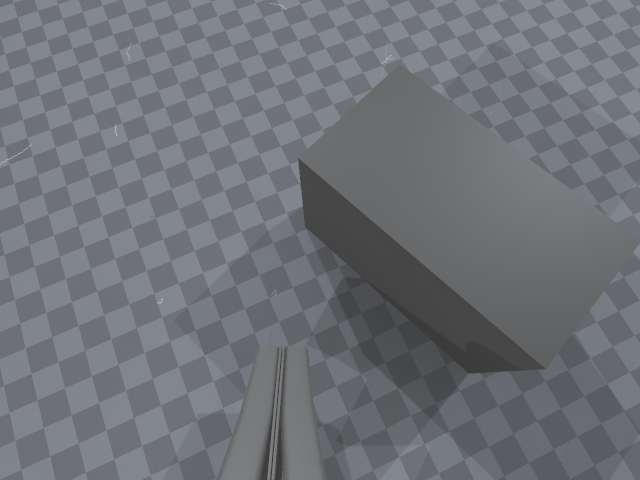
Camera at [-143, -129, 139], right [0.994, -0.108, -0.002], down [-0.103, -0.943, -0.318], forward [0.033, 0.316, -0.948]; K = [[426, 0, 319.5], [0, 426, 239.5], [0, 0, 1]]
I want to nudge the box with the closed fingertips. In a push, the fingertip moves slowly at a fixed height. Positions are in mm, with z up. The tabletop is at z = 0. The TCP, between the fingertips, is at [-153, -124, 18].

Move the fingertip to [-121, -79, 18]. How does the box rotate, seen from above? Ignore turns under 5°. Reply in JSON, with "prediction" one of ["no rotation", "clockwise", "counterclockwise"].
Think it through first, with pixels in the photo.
The push goes from [283, 365] to [373, 205].
In the photo, it goes mostly up.
The center of mass is at [437, 232]. Projected to the push's height, it's at [432, 238].
The push's line passes left of the center of mass.
Pushing up, left of the center of mass, turns it clockwise.
Answer: {"prediction": "clockwise"}

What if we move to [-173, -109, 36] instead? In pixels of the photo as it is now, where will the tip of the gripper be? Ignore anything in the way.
[190, 309]
